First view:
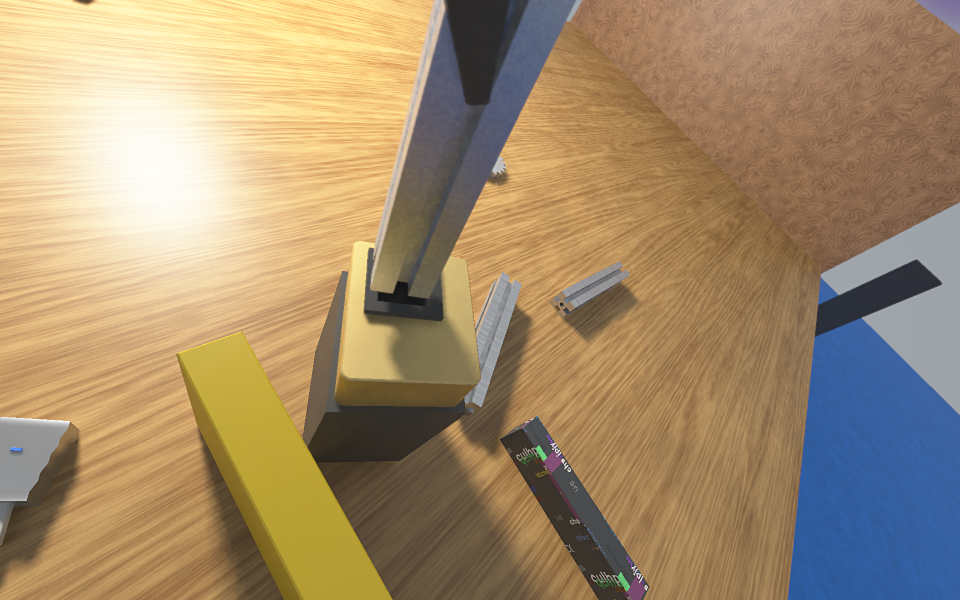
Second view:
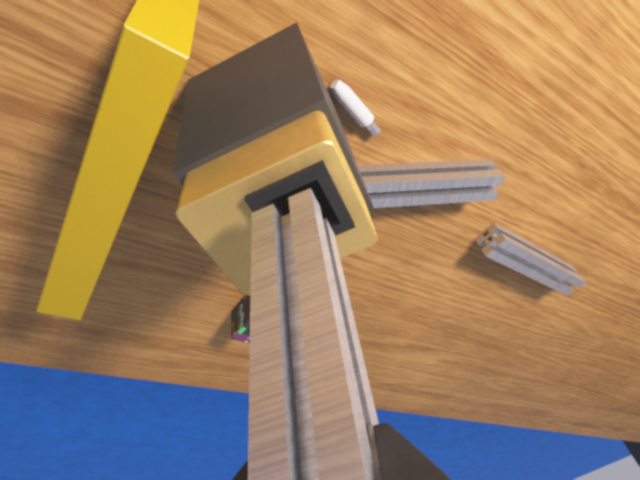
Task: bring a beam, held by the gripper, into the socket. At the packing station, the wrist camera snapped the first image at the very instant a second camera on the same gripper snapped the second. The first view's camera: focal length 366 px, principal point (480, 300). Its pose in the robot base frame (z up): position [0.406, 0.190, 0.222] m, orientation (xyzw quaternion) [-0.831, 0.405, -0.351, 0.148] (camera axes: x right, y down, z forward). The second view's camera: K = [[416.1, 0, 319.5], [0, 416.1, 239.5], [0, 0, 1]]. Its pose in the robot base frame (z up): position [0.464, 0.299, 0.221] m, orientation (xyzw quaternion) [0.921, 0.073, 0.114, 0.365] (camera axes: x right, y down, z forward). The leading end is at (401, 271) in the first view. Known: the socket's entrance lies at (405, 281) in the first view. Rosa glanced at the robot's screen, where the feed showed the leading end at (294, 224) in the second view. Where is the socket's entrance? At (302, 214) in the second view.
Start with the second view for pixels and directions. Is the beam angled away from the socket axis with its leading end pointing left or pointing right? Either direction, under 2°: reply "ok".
ok
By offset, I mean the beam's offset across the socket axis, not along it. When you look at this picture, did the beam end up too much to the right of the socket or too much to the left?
left
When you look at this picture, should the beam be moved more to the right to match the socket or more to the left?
right
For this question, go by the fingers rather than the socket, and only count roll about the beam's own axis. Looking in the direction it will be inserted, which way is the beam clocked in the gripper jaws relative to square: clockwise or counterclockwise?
Counterclockwise
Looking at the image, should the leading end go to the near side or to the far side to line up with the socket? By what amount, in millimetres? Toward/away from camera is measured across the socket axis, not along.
far side, 2.5 mm
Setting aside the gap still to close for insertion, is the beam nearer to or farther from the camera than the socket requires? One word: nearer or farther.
nearer
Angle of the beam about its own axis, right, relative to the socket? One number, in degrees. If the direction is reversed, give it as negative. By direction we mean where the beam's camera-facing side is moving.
1
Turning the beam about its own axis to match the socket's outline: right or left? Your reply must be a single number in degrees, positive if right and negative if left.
-1
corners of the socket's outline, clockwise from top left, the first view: (379, 257), (430, 265), (432, 307), (377, 300)
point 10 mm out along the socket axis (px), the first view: (411, 265)
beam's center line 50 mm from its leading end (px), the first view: (443, 153)
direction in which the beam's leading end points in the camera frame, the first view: [-0.38, 0.54, 0.75]
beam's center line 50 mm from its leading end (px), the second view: (309, 354)
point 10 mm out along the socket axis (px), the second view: (304, 232)
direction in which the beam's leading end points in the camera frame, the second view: [-0.12, -0.63, 0.77]
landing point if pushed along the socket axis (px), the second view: (292, 209)
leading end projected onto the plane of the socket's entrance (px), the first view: (396, 284)
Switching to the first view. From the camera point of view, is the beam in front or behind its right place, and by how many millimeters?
In front, 2.8 mm
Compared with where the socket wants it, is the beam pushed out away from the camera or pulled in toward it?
Pulled in
